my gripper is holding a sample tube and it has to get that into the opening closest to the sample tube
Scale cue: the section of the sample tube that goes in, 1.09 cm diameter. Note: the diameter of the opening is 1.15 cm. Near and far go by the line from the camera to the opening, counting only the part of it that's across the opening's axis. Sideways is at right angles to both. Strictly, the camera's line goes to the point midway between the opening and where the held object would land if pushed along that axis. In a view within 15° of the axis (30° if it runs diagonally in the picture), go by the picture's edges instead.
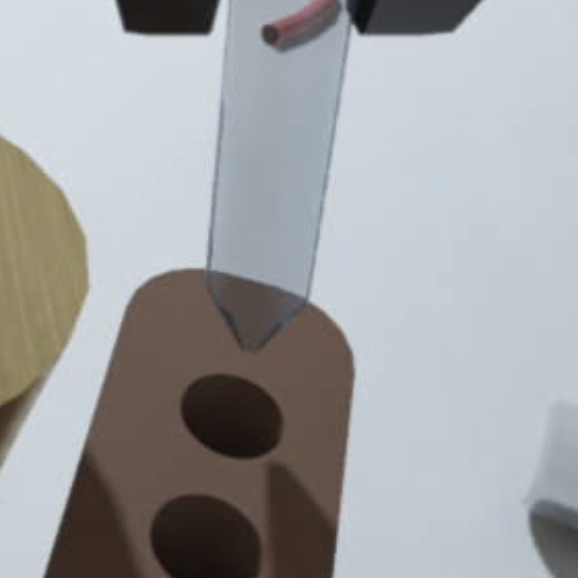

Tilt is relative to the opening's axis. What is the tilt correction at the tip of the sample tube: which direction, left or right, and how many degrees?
Left, 4°
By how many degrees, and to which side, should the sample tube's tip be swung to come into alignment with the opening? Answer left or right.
4 degrees, left
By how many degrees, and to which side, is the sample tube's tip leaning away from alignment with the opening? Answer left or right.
4 degrees, right
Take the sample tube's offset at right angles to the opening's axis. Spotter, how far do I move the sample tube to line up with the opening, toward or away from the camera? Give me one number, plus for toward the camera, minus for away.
+3.8 mm
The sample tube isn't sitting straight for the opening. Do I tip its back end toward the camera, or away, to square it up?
Away
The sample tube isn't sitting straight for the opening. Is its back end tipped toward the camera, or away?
Toward
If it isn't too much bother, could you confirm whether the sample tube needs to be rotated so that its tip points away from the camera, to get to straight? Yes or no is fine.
No
